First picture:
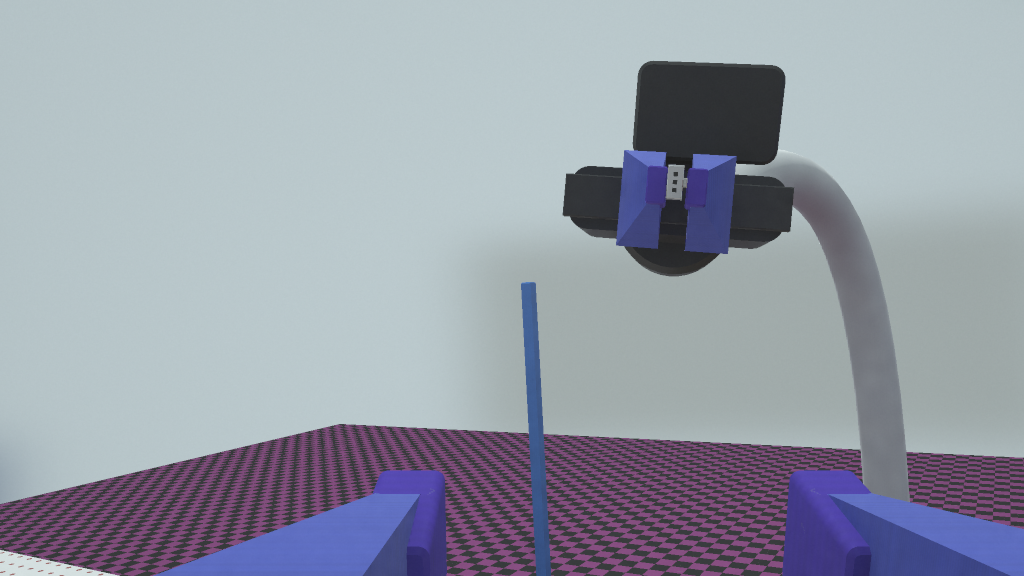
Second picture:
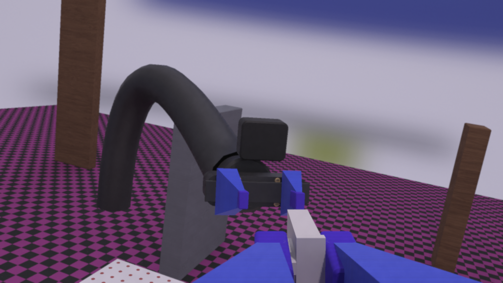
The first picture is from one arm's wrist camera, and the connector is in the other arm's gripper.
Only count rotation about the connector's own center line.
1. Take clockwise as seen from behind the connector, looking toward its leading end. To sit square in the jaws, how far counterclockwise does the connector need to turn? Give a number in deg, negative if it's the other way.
0
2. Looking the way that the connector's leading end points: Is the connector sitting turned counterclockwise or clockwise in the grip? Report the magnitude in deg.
0°
